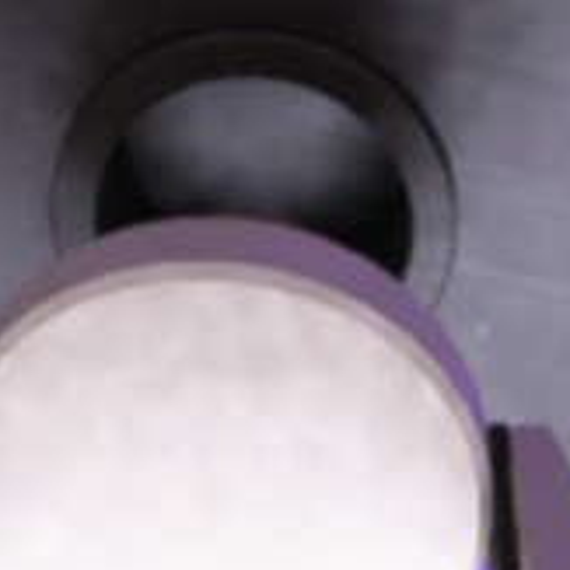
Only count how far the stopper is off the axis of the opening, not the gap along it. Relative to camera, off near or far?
Far
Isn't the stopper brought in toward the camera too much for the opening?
No
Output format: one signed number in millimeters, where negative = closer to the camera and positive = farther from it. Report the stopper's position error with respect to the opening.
3
